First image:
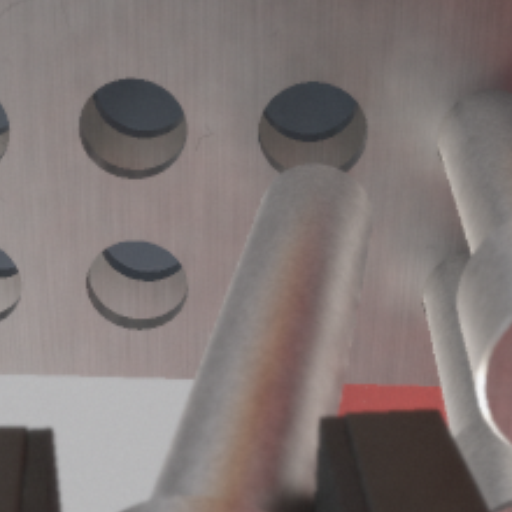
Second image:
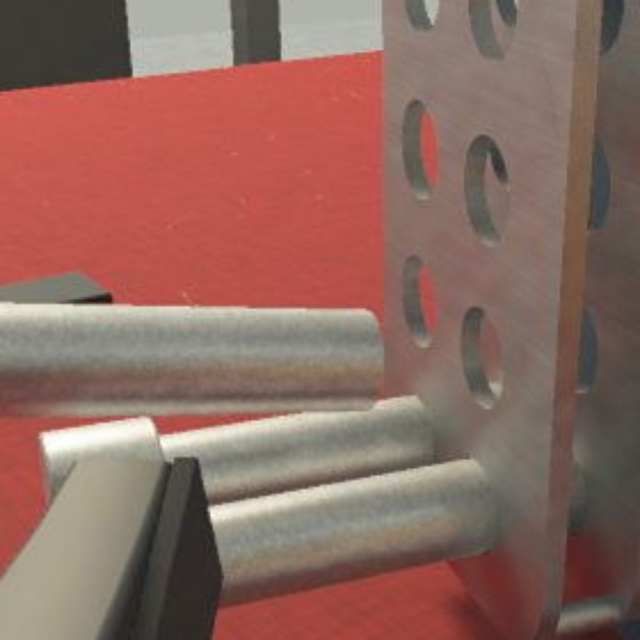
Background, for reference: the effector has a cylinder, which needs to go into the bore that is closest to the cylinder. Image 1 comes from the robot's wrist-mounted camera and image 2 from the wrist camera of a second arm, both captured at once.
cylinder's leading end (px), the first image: [316, 216]
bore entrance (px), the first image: [313, 133]
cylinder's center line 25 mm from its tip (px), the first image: [291, 308]
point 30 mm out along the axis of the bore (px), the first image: [320, 225]
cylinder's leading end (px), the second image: [365, 361]
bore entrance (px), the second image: [480, 357]
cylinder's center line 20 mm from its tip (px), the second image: [233, 361]
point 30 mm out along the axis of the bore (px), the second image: [288, 386]
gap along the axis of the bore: 16.6 mm
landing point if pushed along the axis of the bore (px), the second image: [467, 346]
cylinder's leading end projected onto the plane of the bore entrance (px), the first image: [312, 166]

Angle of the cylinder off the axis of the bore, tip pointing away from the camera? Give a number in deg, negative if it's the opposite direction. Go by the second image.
4

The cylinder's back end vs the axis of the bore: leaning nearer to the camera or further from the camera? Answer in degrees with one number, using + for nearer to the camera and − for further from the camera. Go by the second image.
4

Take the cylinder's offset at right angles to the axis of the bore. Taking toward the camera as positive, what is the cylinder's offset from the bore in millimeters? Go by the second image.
-4.8 mm

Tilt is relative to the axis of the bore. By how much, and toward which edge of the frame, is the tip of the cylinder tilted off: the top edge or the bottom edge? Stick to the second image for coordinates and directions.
8° toward the bottom edge

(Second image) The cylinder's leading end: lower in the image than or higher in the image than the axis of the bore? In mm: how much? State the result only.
2.0 mm higher

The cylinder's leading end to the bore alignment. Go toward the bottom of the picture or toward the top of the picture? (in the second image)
down

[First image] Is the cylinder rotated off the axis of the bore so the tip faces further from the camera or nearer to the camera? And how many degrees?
1 degree further
